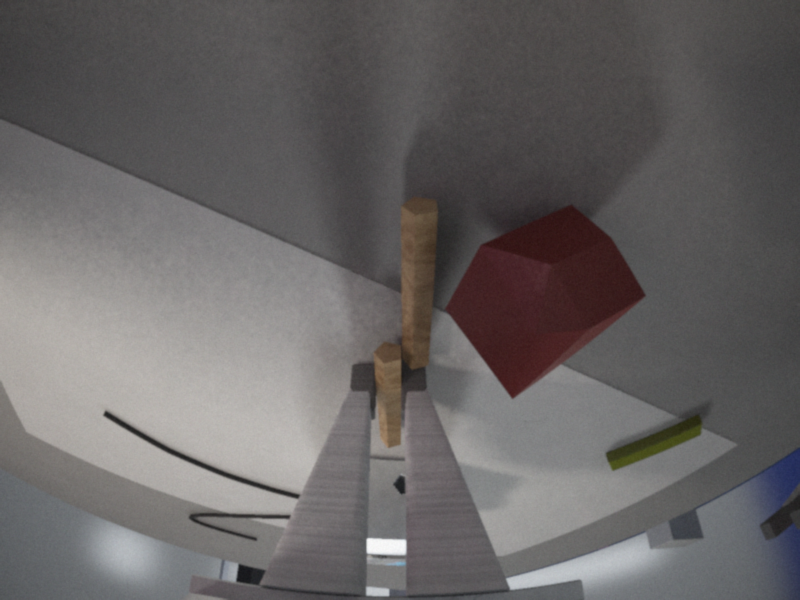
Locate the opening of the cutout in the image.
[404, 484]
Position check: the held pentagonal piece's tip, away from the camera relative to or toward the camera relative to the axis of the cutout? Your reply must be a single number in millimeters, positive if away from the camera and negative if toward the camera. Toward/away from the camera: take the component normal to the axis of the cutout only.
3
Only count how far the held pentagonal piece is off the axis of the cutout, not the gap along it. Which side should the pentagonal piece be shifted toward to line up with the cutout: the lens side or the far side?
the lens side
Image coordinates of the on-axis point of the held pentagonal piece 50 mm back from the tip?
[389, 364]
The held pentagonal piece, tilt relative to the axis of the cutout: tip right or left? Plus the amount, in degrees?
right, 9°
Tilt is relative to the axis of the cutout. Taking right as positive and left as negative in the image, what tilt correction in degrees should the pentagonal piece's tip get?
-9°
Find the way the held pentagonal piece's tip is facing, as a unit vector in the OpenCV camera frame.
[0.00, 0.73, 0.68]
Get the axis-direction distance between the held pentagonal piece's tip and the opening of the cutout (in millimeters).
33 mm
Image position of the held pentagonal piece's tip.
[391, 438]
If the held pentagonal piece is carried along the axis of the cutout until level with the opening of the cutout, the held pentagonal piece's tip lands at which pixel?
[382, 469]
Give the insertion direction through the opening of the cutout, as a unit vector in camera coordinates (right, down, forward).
[-0.16, 0.72, 0.67]
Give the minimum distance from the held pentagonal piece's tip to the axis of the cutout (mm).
13 mm
